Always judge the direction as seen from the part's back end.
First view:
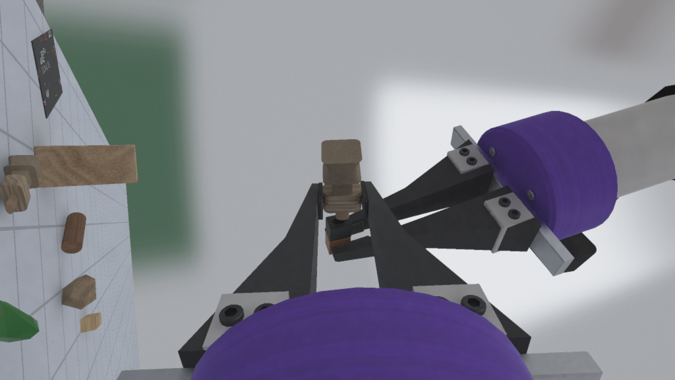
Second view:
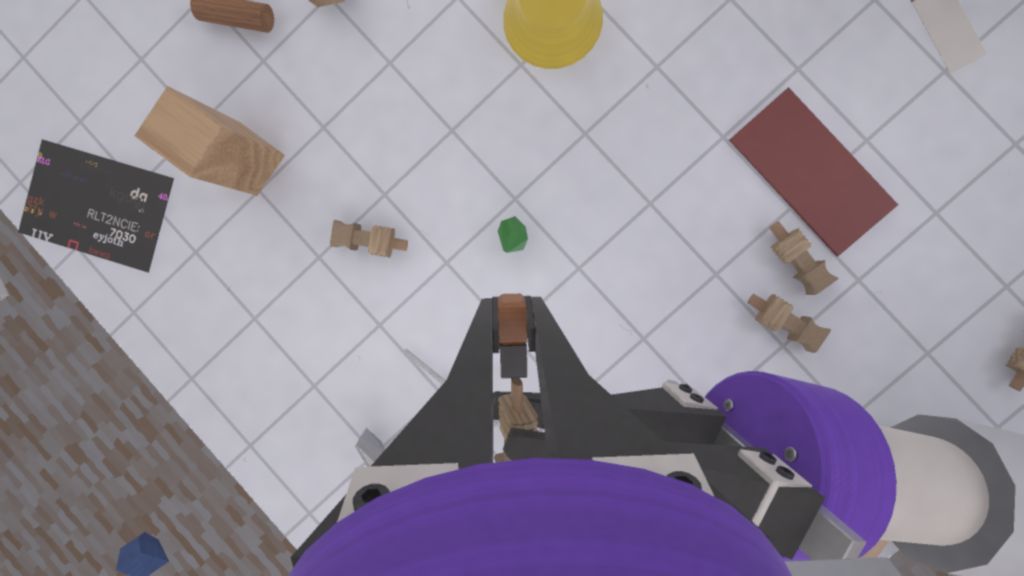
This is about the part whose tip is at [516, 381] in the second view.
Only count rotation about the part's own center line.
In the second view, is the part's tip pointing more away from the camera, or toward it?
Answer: Toward
